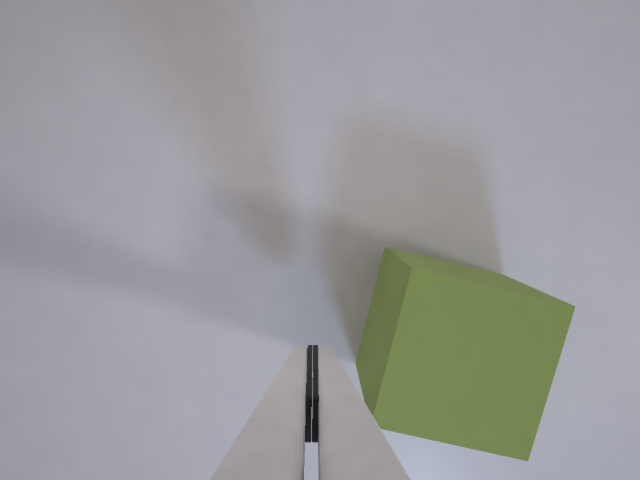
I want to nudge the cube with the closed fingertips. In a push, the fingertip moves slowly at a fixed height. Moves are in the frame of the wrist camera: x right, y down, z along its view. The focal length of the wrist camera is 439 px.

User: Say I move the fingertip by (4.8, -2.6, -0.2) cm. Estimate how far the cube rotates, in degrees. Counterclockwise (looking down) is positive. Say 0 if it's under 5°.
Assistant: -31
